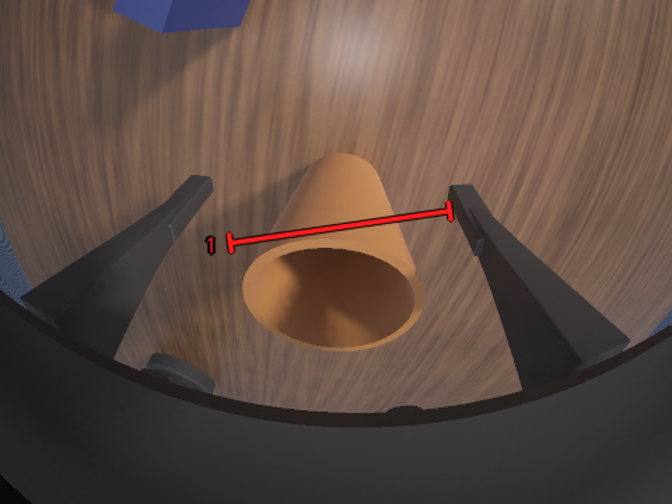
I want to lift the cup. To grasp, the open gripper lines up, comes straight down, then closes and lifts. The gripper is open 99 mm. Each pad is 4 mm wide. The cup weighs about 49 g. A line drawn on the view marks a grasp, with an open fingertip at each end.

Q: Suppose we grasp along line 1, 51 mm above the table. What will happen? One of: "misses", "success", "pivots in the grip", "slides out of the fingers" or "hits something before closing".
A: success
